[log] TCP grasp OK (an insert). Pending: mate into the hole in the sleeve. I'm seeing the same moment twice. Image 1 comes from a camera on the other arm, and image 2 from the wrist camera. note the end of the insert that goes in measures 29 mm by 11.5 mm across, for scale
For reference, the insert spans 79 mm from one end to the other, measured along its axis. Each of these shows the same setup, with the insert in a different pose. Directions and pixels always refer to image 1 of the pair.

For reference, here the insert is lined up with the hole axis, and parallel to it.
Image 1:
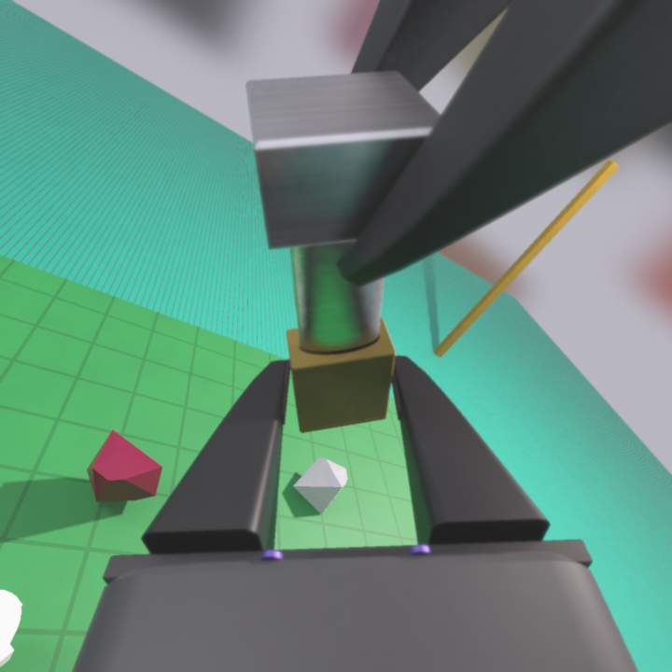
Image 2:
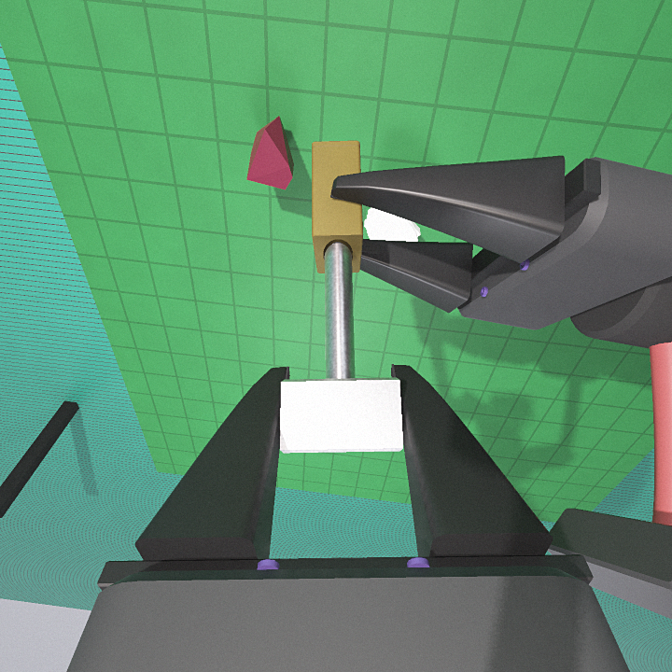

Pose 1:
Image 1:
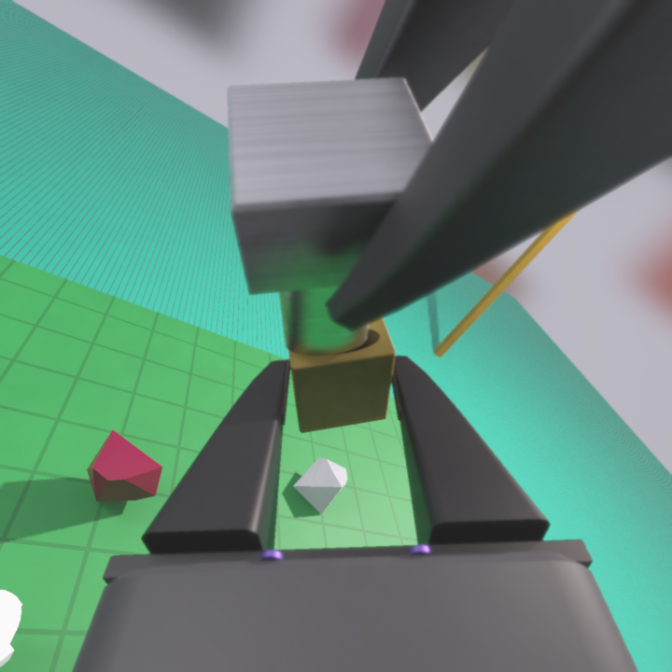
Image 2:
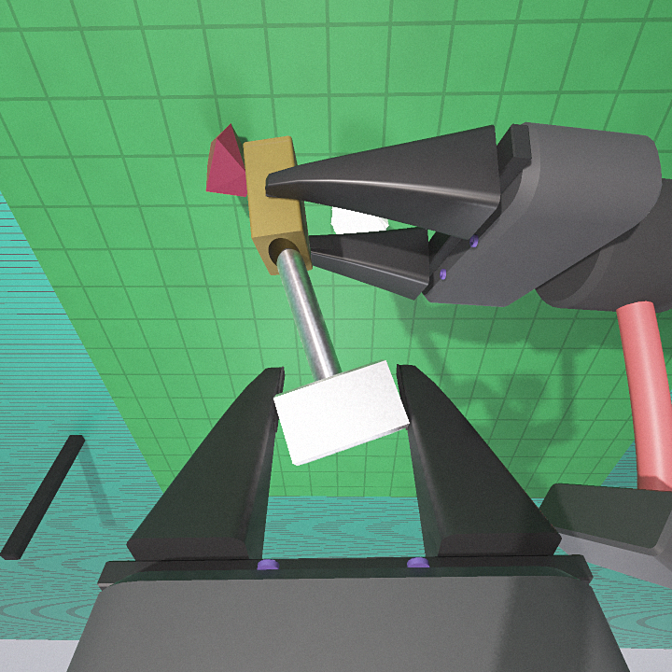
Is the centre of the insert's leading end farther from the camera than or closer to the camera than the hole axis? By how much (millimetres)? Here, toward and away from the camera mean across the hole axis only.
Closer, 2 mm
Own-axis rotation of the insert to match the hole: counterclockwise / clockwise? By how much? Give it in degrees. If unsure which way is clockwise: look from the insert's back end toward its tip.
Counterclockwise, 2°
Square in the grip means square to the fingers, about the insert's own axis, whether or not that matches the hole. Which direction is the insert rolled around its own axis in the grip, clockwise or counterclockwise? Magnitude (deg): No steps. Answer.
0°
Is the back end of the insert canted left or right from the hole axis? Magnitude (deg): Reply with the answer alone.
Right, 2°
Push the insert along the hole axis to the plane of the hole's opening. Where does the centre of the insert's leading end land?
[326, 345]
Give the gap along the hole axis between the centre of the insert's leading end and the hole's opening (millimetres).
1 mm

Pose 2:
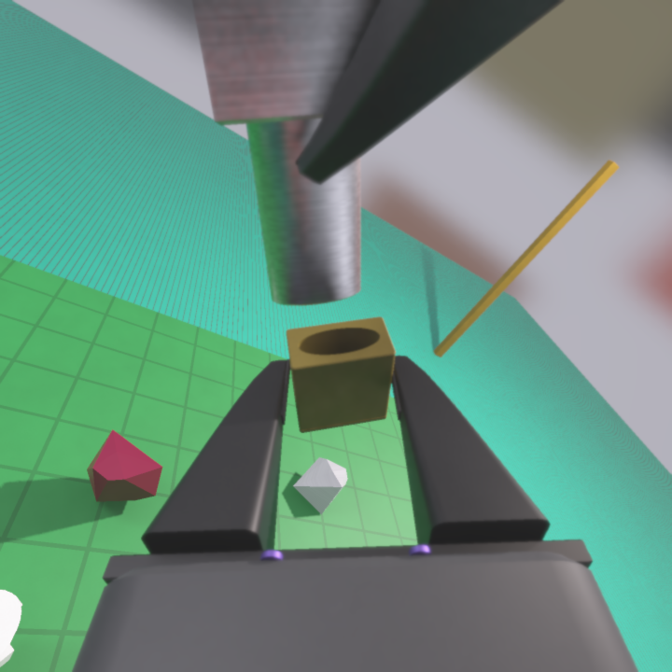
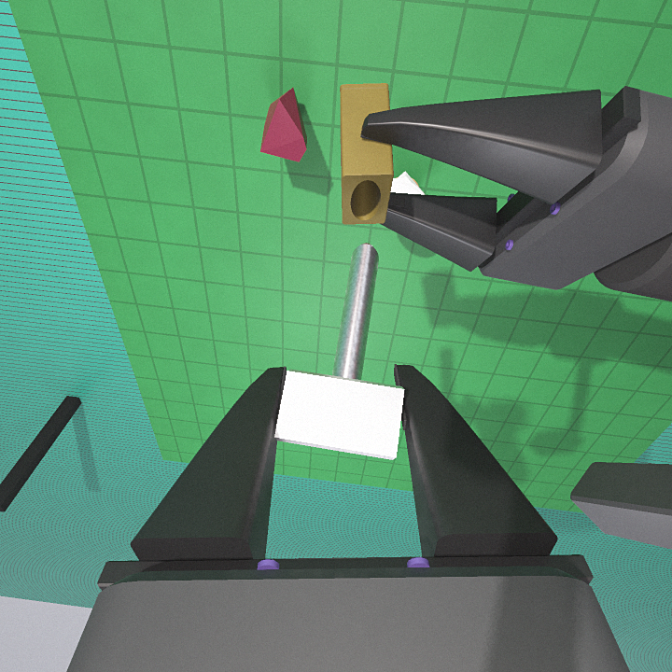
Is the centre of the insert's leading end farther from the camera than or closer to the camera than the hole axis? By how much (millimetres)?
Closer, 1 mm
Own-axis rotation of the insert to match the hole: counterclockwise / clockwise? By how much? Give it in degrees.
0°
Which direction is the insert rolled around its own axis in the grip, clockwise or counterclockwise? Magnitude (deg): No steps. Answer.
0°
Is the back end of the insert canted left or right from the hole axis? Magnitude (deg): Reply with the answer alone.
Left, 1°
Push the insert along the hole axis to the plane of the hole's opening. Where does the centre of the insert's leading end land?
[319, 342]
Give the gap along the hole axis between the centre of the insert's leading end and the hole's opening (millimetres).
22 mm

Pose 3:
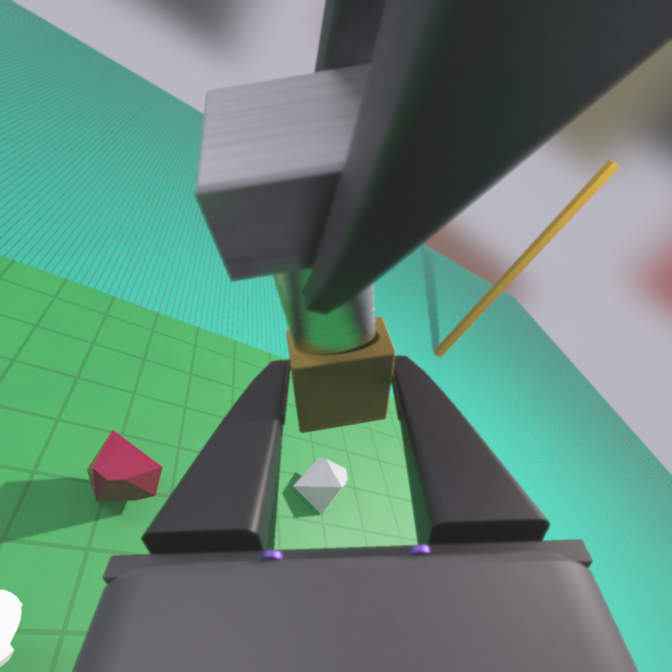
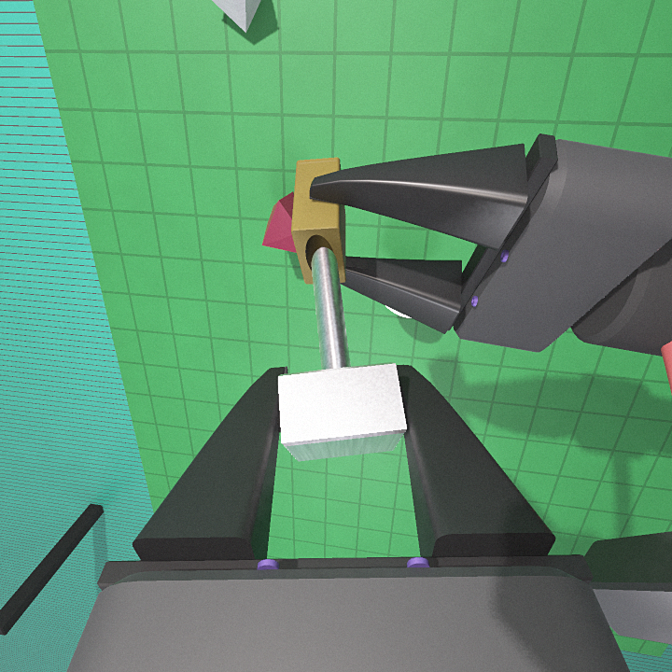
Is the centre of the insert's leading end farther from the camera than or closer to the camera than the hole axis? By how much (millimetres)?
Closer, 2 mm
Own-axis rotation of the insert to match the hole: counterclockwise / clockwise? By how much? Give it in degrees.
Counterclockwise, 4°
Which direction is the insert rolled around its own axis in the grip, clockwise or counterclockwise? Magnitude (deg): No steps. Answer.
Counterclockwise, 1°
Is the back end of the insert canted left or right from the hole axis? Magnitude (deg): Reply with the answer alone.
Left, 5°
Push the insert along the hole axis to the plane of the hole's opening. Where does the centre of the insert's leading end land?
[334, 344]
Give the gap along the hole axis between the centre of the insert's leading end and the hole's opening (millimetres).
2 mm

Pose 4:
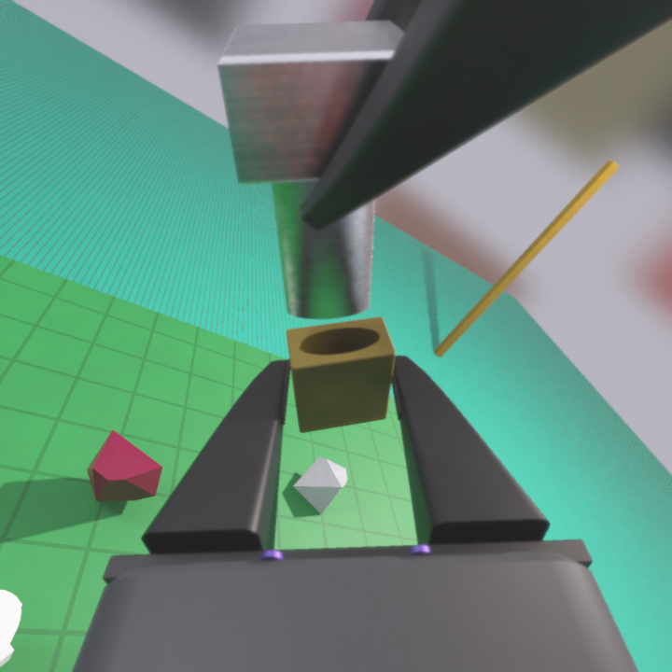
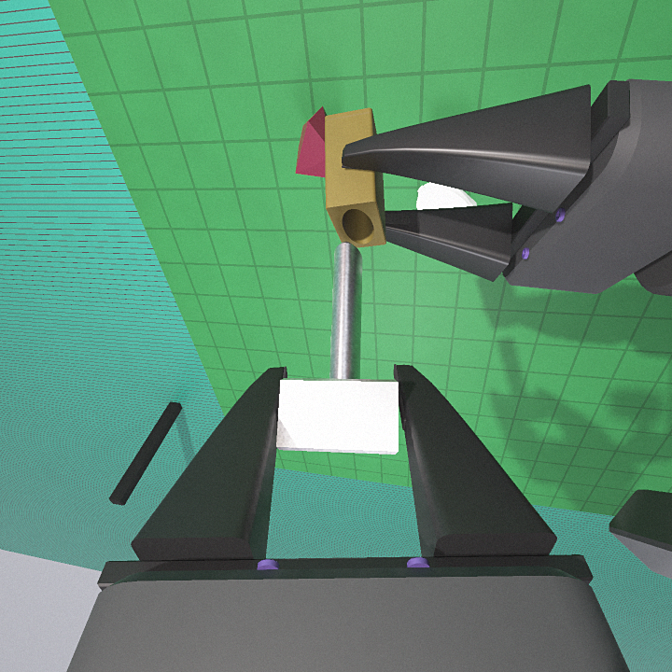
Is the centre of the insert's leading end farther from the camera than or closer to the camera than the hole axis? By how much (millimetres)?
Farther, 4 mm
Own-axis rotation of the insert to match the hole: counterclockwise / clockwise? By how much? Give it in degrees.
Counterclockwise, 5°
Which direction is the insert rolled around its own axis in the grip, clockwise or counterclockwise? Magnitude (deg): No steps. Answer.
Counterclockwise, 6°
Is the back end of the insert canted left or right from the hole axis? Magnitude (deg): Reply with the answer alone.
0°
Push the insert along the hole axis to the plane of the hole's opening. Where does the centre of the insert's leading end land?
[329, 332]
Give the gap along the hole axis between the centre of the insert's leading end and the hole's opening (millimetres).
11 mm
